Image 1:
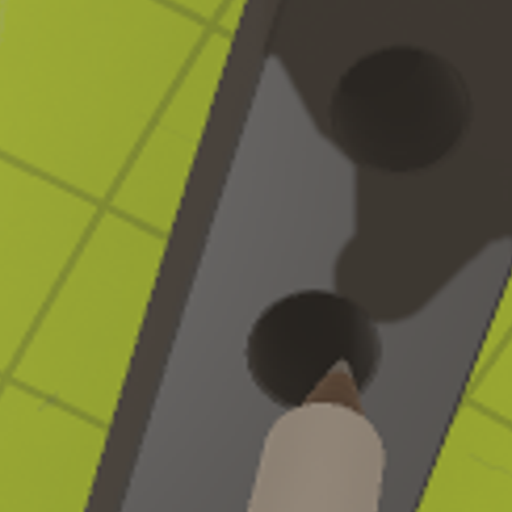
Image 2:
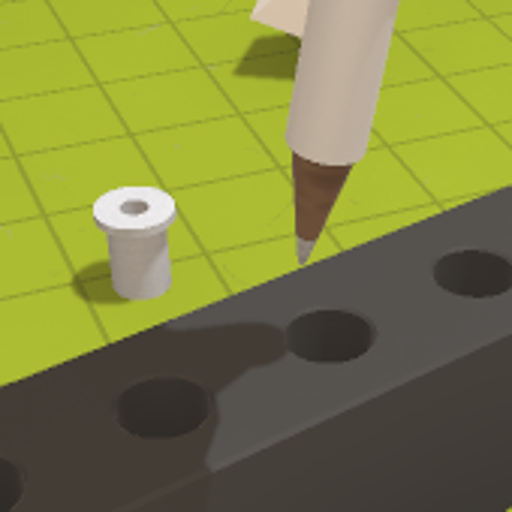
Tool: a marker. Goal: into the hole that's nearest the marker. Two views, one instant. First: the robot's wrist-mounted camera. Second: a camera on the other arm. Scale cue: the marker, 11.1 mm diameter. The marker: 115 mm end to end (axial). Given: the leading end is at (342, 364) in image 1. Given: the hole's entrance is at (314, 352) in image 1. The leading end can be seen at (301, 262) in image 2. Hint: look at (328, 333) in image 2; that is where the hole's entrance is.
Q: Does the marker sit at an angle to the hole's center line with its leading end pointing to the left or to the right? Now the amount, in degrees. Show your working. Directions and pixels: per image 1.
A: Leading end at (342, 364)
20 mm back along its center line: (324, 454)
If it were straight, that would be at (359, 438)
The difference has a component of 37.3 px to the left
At about 10.79 px/mm, that's 37.3 / 10.79 = 3.5 mm
Its tail end leans asin(3.5 / 20) = 10° that way, so its leading end points to the right
Answer: 10 deg right
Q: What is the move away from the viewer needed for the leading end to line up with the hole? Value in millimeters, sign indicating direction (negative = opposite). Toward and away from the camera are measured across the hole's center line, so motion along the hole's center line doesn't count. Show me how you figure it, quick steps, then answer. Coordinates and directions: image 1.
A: Image 1: leading end at (342, 364), hole at (314, 352)
Image 2: leading end at (301, 262), hole at (328, 333)
Let g be the gap along the axis, d the offset away from image 1's camera, and s the offset to the right in image 1
s ≈ 2.7 mm
In image 1 it looks 1.8 mm out along the axis: 0.35 g + 0.94 d - 0.02 s = 1.8
In image 2 it looks 10.2 mm out along the axis: 0.8 g + 0.54 d + 0.26 s = 10.2
Solving: g = 14.1 mm, d = -3.3 mm
Answer: +3.3
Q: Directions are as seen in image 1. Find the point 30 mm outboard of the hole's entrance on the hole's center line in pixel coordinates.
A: (334, 458)
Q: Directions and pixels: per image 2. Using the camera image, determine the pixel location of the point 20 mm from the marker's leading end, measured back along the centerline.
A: (325, 144)
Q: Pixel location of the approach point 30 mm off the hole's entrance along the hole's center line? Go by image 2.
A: (327, 160)
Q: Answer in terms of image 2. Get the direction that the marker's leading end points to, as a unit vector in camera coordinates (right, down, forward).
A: [-0.22, 0.74, 0.63]
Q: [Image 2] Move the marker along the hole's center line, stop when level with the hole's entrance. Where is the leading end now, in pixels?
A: (303, 340)
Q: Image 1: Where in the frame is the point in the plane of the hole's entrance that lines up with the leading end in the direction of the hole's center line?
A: (332, 319)
